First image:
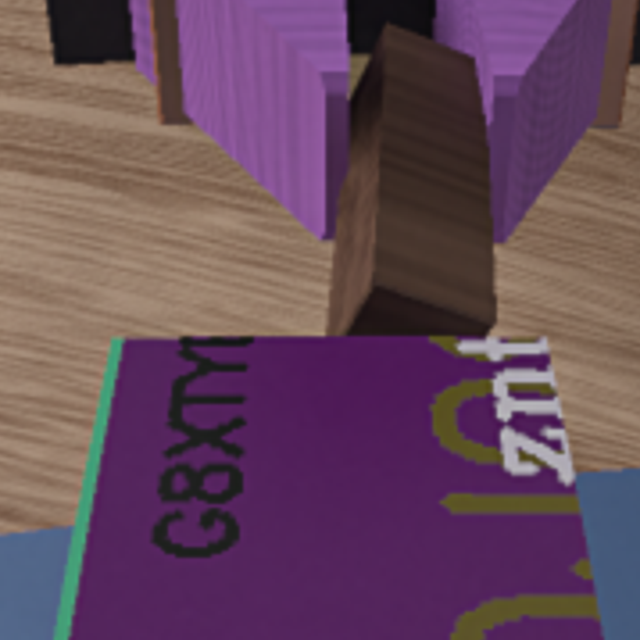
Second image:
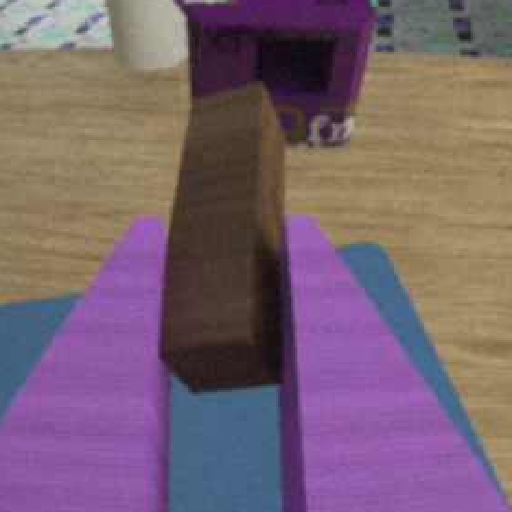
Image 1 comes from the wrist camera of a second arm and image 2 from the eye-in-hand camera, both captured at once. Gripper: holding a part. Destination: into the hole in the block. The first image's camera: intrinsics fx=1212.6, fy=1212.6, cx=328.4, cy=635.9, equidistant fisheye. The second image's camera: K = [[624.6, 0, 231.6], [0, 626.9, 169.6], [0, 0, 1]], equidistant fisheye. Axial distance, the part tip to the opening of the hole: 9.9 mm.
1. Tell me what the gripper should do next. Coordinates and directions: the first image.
Tilt the part's tail end 4° left and 6° to the far side, pivoting on its tip. Roll it 21° clockwise, as seen from its tail end. Move the part 8.2 mm left and 0.6 mm to the near side. Then guide it straight in.
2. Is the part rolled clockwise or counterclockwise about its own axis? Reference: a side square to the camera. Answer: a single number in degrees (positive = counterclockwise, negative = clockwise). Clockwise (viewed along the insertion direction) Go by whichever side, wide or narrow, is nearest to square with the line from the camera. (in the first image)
23
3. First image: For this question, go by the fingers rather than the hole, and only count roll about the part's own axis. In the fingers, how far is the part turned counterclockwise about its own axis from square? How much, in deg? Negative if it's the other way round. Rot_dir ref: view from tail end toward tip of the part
21
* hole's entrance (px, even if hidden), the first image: (298, 430)
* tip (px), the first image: (407, 346)
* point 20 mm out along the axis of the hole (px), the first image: (302, 267)
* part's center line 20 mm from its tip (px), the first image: (412, 188)
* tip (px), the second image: (239, 117)
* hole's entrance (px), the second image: (293, 67)
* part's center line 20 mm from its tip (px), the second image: (230, 227)
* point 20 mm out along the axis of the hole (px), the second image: (303, 172)
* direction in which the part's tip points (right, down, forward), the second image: [0.06, -0.70, 0.71]
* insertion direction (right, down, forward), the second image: [0.00, -0.78, 0.63]
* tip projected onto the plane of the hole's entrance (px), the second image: (239, 68)
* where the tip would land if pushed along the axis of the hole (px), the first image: (414, 434)
